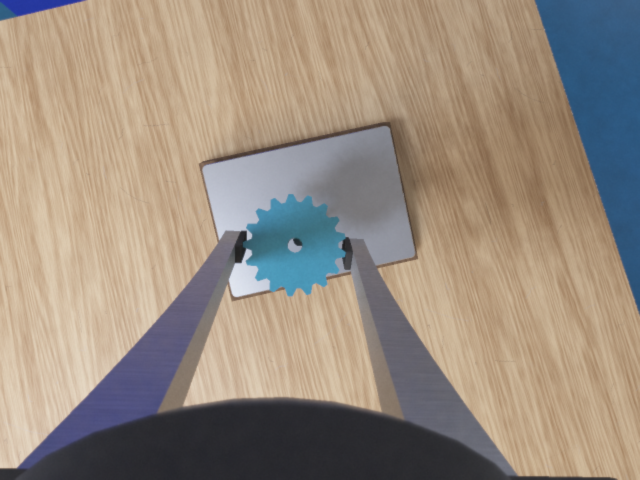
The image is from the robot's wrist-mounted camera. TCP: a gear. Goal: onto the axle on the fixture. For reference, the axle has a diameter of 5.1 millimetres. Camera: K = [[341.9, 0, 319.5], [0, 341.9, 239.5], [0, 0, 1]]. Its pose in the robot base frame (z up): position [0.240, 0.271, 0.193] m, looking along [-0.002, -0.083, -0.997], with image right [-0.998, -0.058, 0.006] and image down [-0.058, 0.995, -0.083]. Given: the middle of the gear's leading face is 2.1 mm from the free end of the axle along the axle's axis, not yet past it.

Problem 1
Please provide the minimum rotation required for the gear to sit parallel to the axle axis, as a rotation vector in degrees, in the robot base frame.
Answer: [-6, 2, 0]
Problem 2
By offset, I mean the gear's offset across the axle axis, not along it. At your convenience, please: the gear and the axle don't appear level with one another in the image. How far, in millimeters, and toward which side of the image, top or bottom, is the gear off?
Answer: Toward the bottom, 2.1 mm
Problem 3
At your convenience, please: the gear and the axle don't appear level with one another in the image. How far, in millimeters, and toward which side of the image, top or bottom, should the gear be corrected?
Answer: Toward the top, 2.1 mm
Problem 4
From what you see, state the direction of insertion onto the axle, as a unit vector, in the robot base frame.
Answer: [0.04, -0.13, -0.99]
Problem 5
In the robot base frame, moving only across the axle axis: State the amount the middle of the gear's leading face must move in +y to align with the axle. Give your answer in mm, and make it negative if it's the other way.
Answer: -2.2
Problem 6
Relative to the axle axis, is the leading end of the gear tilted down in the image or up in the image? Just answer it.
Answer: Down
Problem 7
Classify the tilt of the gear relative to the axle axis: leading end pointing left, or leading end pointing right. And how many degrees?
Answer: 2 degrees left
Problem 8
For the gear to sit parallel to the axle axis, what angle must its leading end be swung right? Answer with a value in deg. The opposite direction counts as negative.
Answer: 2
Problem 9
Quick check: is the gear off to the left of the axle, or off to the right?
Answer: It's off to the left.
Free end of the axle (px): (299, 239)
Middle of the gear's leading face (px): (295, 245)
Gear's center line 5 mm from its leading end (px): (295, 245)
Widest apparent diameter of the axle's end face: 12 px
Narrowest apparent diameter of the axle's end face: 12 px
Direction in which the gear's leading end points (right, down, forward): [-0.07, 0.04, 1.00]
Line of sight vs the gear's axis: 2 degrees
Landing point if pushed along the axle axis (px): (295, 245)
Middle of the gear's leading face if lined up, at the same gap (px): (299, 240)
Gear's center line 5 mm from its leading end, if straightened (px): (294, 246)
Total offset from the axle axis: 2.7 mm
